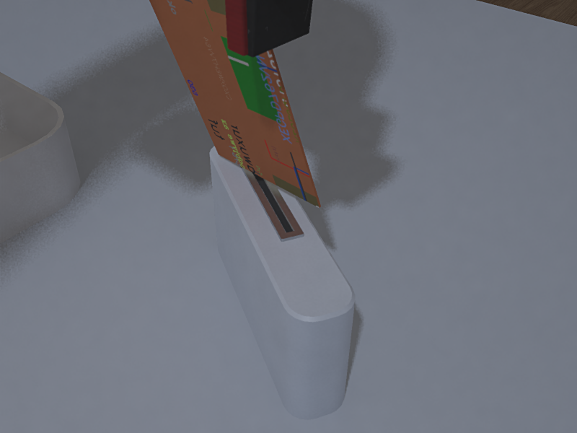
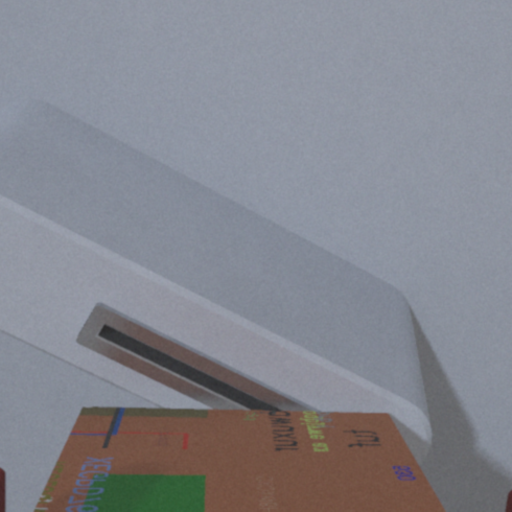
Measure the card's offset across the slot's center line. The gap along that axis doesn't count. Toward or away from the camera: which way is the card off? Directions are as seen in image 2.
Away from the camera
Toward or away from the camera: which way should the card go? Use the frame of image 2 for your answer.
Toward the camera
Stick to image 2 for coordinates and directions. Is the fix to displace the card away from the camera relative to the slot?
No
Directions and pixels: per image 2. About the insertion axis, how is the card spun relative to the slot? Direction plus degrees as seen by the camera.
CCW 26°
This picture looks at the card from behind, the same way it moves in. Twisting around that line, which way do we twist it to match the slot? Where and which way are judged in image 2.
Clockwise.
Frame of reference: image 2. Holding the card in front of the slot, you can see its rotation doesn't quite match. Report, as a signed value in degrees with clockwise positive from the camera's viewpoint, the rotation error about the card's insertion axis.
-26 degrees
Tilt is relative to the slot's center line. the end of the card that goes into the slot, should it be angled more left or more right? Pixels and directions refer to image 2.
right
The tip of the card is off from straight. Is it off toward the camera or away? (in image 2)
away
